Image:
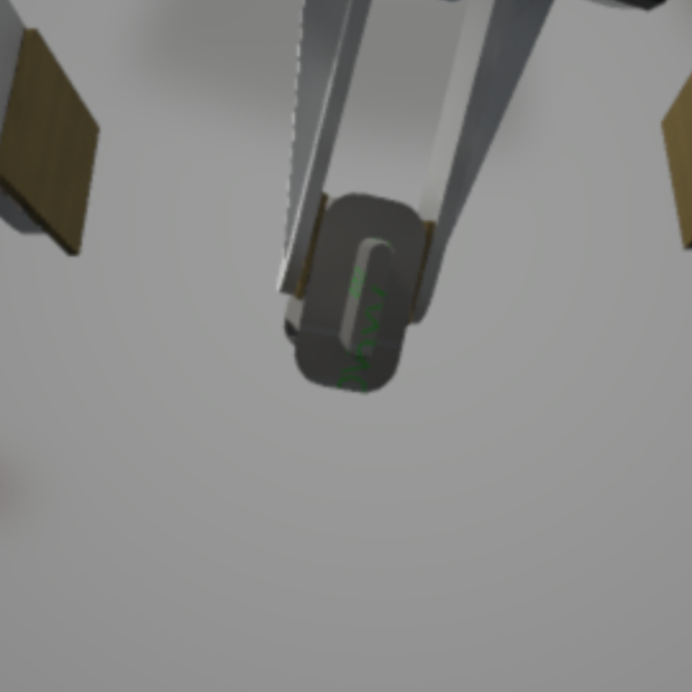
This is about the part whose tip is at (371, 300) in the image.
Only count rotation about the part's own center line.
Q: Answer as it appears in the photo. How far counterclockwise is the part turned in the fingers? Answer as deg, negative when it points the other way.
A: +1.8
